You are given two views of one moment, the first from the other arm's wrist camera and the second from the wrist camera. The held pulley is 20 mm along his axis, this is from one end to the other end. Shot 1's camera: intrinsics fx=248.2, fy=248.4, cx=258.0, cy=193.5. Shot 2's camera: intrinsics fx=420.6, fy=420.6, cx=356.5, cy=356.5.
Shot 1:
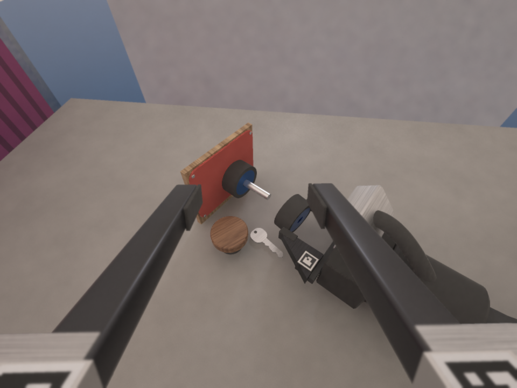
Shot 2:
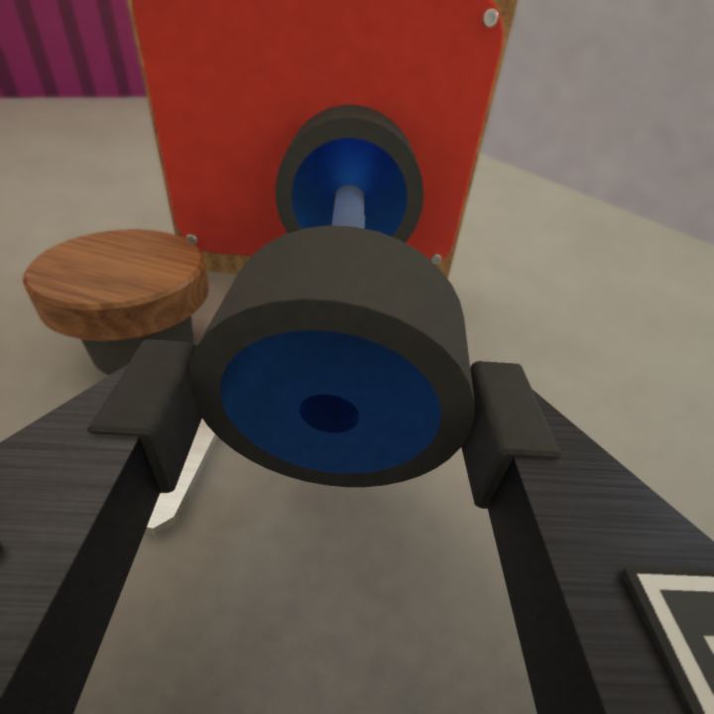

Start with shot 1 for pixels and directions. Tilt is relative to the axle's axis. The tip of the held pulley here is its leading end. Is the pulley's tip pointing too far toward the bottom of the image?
No
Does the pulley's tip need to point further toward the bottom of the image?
Yes
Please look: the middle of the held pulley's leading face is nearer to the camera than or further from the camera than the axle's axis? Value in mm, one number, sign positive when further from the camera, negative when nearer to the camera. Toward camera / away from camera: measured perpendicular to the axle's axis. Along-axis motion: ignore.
2.8
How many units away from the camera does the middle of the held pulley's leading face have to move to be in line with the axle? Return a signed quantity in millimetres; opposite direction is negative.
-2.8
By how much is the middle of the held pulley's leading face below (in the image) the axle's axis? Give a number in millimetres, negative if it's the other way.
1.2
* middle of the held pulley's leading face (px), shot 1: [286, 209]
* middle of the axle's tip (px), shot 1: [268, 197]
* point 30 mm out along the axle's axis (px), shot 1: [289, 209]
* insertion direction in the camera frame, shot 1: [-0.78, -0.48, 0.39]
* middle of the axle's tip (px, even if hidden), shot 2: [346, 257]
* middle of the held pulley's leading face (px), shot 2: [345, 332]
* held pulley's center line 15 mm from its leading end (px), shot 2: [334, 389]
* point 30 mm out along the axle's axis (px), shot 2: [342, 333]
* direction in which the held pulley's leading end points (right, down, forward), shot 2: [0.11, -0.69, 0.72]
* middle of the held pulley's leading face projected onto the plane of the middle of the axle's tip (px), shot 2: [348, 268]
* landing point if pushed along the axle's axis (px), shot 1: [269, 198]
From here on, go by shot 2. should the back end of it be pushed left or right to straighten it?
right
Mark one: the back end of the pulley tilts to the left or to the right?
left
